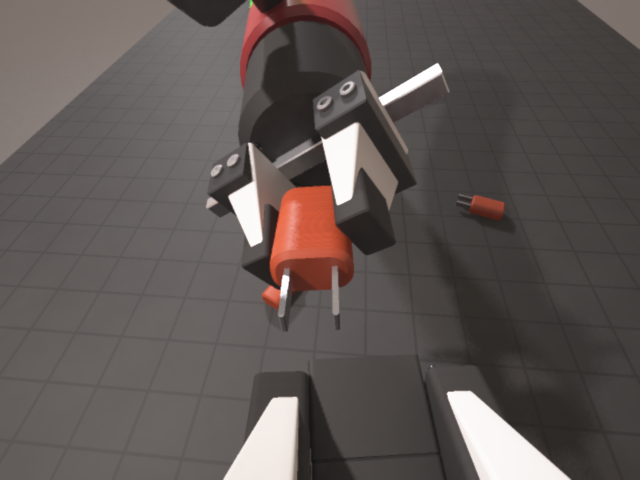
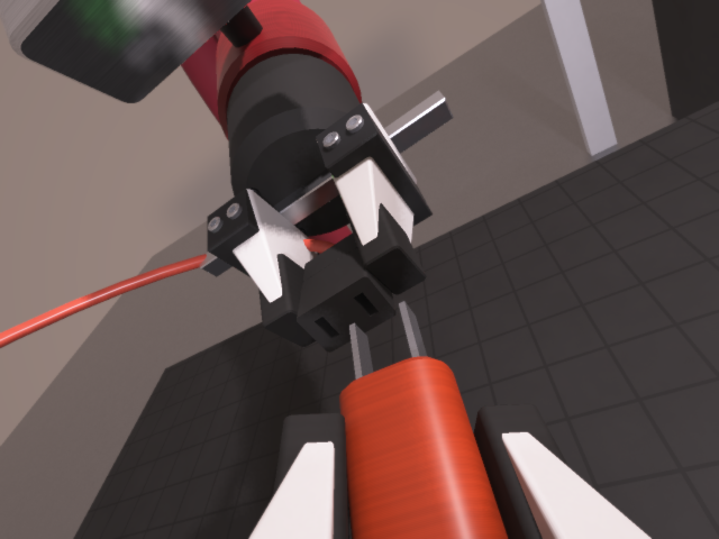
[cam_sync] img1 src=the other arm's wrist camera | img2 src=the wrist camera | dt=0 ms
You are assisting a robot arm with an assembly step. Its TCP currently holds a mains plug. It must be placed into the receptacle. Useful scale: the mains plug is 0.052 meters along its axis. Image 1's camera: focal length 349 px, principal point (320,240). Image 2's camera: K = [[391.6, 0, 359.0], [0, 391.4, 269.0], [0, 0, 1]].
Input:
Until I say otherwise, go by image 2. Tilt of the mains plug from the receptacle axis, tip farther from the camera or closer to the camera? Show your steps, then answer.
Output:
If it were straight, the mains plug would be seen about 38° from end-on
It's seen about 52° from end-on
Its rear end leans 52 - 38 = 14° farther from the camera, so its tip points closer to the camera
=> Closer
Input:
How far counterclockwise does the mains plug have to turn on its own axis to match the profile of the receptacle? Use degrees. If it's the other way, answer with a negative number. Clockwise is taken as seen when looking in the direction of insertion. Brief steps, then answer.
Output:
Across its tip, its midline runs from (355,330) to (409,307)
Matched to the receptacle, that would run from (356,332) to (408,305)
So it's rolled about 5° clockwise
=> 5
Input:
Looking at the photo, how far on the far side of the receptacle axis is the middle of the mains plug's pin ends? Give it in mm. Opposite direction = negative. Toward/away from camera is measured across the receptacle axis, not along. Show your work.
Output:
Image 2: tip at (382,319), receptacle at (346,316)
Image 1: tip at (309,323), receptacle at (360,368)
Let g be the gap along the axis, d the offset away from image 2's camera, and s the offset to the right in image 2
s ≈ 8.7 mm
In image 2 it looks 0.9 mm out along the axis: 0.6 g + 0.8 d - 0.06 s = 0.9
In image 1 it looks 10.9 mm out along the axis: 0.96 g - 0.27 d - 0.11 s = 10.9
Solving: g = 10.6 mm, d = -6.2 mm
=> -6.2
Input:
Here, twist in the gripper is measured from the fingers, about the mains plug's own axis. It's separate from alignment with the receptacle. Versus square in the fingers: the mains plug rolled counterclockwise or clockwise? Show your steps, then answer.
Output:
Across its tip, its midline runs from (355,330) to (409,307)
Square in the fingers, that would run from (351,322) to (412,316)
So it's rolled about 28° counterclockwise
=> Counterclockwise
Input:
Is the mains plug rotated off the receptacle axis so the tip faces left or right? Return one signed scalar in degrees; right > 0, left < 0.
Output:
-3
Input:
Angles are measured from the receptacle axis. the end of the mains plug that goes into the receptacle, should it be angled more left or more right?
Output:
right
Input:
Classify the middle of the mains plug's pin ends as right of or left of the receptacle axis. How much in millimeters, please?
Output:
Right, 8.7 mm
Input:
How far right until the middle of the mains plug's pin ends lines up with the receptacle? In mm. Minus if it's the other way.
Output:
-8.7
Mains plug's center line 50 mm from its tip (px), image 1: (315,206)
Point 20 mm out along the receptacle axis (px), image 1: (350,288)
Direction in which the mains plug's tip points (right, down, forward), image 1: [-0.02, 0.63, -0.78]
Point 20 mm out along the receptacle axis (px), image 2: (347,372)
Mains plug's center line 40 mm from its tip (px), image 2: (422,515)
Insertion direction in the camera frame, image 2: [-0.04, -0.50, 0.86]
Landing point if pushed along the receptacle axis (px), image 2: (378,293)
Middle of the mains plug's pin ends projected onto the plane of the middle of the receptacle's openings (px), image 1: (311,369)
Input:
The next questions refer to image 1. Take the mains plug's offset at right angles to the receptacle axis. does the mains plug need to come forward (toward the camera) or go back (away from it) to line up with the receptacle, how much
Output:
back, 1.8 mm
